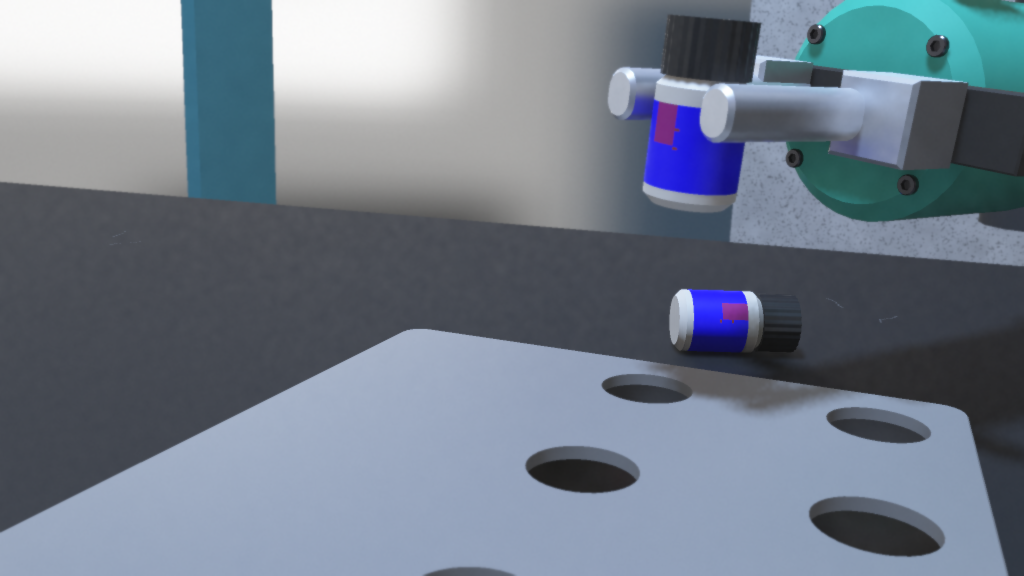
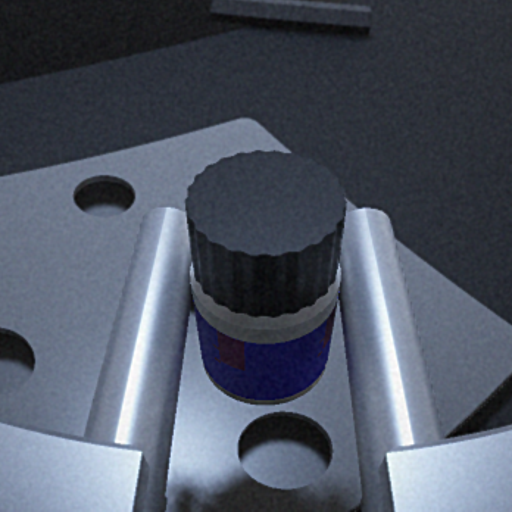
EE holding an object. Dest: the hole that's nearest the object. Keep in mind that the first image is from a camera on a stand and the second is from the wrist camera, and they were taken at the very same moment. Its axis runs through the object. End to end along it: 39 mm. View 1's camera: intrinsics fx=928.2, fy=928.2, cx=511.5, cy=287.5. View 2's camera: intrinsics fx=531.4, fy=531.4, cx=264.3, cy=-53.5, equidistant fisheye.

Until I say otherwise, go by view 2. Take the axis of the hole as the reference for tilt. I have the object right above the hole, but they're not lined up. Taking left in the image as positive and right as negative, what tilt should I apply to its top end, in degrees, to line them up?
-5.1°
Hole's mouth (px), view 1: (646, 388)
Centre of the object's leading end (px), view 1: (687, 203)
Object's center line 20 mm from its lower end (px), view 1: (700, 112)
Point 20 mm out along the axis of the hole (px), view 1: (652, 306)
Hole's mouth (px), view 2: (285, 449)
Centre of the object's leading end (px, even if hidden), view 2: (264, 359)
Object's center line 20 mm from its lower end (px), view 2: (265, 292)
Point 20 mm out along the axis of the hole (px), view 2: (297, 418)
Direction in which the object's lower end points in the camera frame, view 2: [0.00, 0.96, 0.26]
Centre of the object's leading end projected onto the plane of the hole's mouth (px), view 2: (245, 447)
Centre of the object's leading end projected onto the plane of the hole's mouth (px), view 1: (671, 399)

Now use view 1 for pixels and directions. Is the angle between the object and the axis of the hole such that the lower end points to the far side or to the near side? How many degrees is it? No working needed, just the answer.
3.9° to the far side

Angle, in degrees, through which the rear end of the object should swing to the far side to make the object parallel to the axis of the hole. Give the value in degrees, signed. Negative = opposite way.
3.9
